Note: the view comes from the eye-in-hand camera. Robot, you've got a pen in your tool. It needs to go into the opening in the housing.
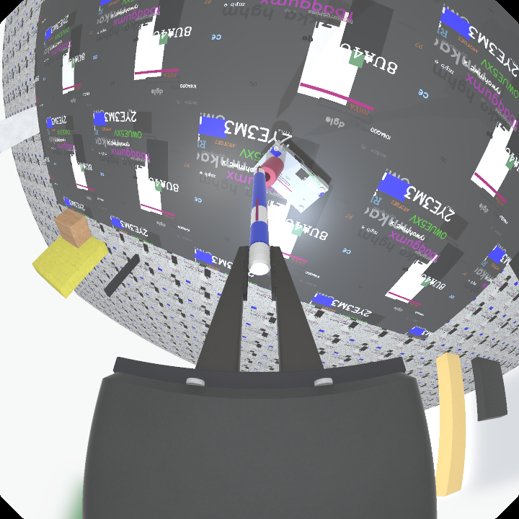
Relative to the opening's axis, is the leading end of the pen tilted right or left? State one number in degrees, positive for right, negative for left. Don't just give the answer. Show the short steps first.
Leading end at [259, 165]
50 mm back along its center line: [259, 185]
If it were straight, that would be at [241, 184]
The difference has a component of 17.5 px right
At about 1.22 px/mm, that's 17.5 / 1.22 = 14.3 mm
Its back end leans asin(14.3 / 50) = 17° that way, so its leading end points left
So: -17
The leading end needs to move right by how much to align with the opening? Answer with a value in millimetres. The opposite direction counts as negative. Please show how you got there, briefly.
Leading end at [259, 165], opening at [265, 176]
Gap along the axis ≈ 1.7 mm
Pushed straight in, it lands at [259, 165]
Its miss has a component of 5.4 px left
Scale that way ≈ 0.98 px/mm
Offset = 5.4 / 0.98 = 5.5 mm
So: +5.5
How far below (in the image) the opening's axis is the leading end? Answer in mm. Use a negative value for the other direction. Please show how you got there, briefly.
Leading end at [259, 165], opening at [265, 176]
Gap along the axis ≈ 1.7 mm
Pushed straight in, it lands at [259, 165]
Its miss has a component of 11.2 px up in the image
Scale that way ≈ 0.93 px/mm
Offset = 11.2 / 0.93 = 12.0 mm
So: -12.0
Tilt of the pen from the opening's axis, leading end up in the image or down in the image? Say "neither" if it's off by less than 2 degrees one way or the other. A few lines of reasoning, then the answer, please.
Leading end at [259, 165]
50 mm back along its center line: [259, 185]
If it were straight, that would be at [241, 184]
The difference has a component of 0.5 px down in the image
At about 1.16 px/mm, that's 0.5 / 1.16 = 0.4 mm
Its back end leans asin(0.4 / 50) = 0° that way
So: neither
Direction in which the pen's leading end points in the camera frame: [0.00, -0.68, 0.73]
